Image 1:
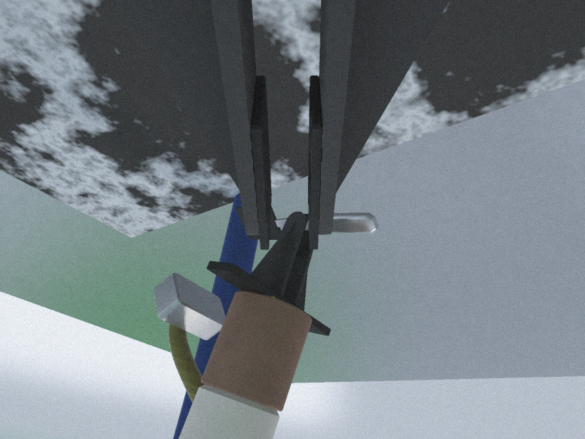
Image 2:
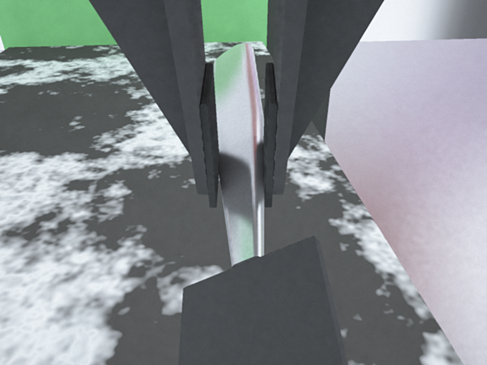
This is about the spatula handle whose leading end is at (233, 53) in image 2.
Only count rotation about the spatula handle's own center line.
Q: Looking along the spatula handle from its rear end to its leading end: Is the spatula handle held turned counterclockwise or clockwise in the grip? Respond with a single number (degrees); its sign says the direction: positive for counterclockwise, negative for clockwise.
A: 31
